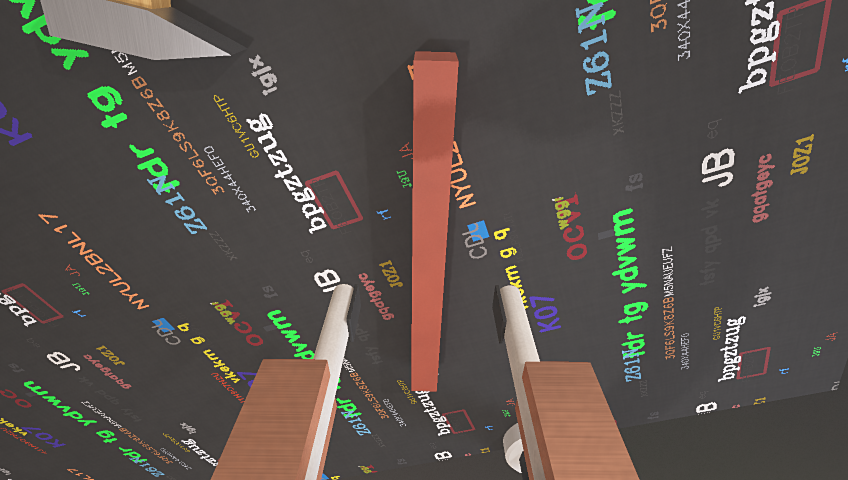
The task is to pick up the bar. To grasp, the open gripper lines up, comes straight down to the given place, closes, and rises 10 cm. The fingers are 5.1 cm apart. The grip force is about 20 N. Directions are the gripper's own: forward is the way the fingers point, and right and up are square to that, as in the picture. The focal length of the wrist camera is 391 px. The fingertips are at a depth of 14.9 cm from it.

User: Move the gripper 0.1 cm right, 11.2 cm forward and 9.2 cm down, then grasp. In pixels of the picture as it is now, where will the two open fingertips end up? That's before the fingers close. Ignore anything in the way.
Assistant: (393, 285) and (461, 286)

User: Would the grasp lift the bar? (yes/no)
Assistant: yes

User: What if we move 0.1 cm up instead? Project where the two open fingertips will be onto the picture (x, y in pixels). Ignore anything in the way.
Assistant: (360, 292) and (494, 293)

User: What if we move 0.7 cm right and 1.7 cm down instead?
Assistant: (381, 326) and (507, 327)

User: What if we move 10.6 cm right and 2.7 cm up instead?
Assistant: (663, 238) and (813, 239)

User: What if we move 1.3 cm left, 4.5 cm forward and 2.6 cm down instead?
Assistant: (352, 274) and (450, 274)
